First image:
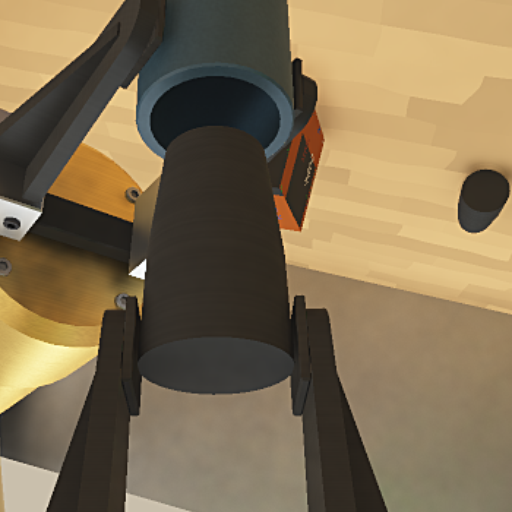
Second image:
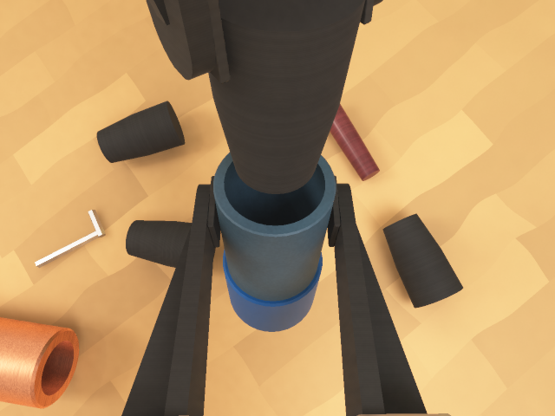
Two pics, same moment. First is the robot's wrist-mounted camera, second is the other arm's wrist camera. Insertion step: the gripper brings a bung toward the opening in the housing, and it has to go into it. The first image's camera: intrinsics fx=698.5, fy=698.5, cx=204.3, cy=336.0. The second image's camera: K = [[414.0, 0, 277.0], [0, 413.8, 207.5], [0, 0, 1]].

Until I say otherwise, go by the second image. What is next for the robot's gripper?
It's lined up and straight, so slide it straight in.
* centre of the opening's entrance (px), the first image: (215, 124)
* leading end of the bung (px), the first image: (215, 160)
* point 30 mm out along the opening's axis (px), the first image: (215, 266)
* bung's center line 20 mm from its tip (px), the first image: (215, 256)
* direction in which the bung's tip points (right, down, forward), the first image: [0.00, -0.91, 0.41]
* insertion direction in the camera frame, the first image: [0.00, -0.91, 0.41]
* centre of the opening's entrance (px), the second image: (274, 181)
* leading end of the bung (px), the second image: (275, 160)
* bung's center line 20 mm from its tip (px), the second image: (277, 90)
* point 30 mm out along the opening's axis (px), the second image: (277, 82)
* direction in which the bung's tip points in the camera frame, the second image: [-0.02, 0.54, 0.84]
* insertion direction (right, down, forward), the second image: [-0.02, 0.54, 0.84]
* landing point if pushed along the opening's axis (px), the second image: (274, 181)
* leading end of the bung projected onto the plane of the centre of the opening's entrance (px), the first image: (215, 124)
